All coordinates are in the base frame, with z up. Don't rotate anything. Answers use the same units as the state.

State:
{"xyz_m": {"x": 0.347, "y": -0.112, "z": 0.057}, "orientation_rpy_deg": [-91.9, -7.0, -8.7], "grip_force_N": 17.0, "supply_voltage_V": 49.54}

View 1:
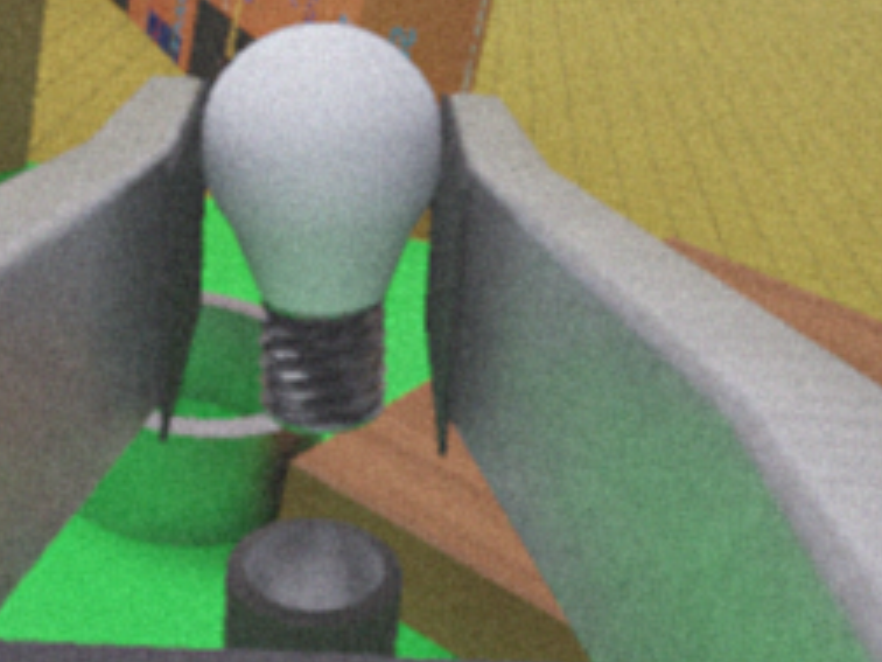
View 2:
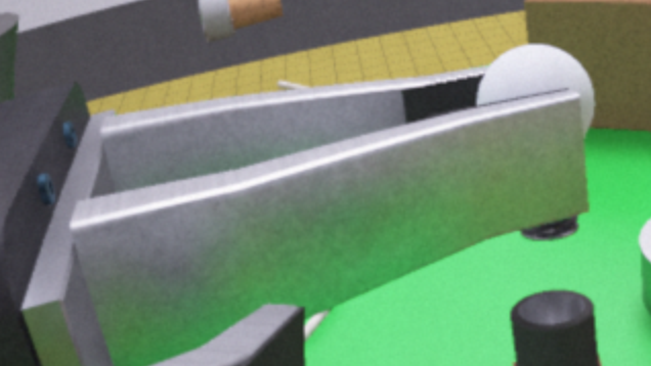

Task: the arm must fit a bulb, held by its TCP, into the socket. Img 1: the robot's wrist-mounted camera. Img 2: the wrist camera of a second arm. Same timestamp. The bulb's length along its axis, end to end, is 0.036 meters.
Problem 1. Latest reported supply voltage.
49.54 V
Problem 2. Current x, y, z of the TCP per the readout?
{"x": 0.347, "y": -0.112, "z": 0.057}
